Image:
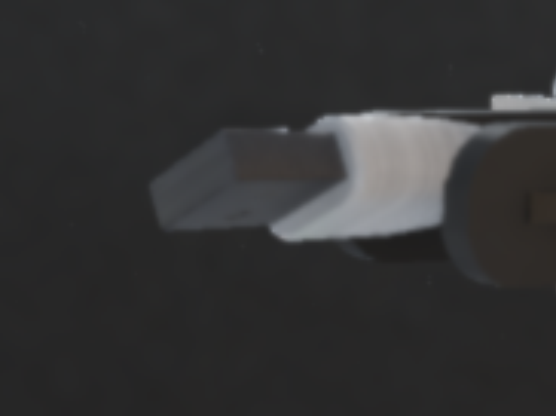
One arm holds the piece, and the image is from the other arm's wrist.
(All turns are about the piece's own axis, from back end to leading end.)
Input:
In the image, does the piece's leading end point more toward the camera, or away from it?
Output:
Toward

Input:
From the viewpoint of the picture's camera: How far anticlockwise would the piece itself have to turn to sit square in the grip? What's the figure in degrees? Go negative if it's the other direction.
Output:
-27

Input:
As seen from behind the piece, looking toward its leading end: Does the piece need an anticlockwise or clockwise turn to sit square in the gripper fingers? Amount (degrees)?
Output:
Anticlockwise, 27 degrees
